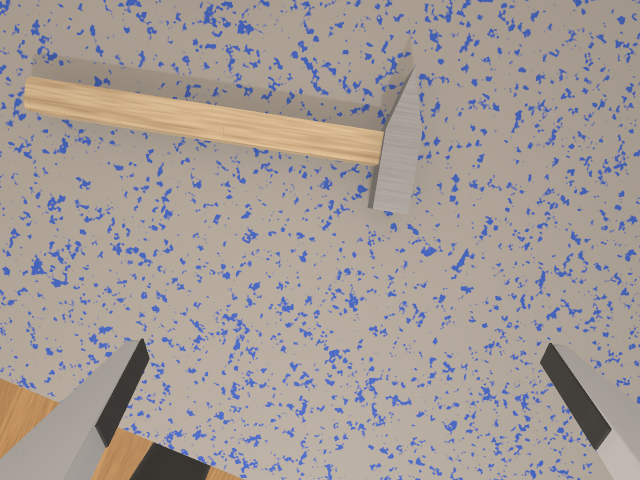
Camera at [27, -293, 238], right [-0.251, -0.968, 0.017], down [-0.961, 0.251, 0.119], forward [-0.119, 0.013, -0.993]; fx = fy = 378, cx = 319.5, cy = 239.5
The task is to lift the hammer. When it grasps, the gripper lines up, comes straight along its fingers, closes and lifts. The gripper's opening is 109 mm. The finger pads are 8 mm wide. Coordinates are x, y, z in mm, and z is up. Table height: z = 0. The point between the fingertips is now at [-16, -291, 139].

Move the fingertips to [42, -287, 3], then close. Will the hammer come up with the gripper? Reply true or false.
false

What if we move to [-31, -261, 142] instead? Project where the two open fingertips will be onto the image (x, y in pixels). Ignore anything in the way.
[50, 433] and [451, 435]

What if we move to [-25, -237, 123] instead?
[13, 397] and [354, 400]

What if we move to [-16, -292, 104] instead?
[190, 308] and [488, 312]

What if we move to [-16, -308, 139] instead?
[206, 333] and [603, 337]

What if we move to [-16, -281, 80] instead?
[184, 298] and [437, 301]
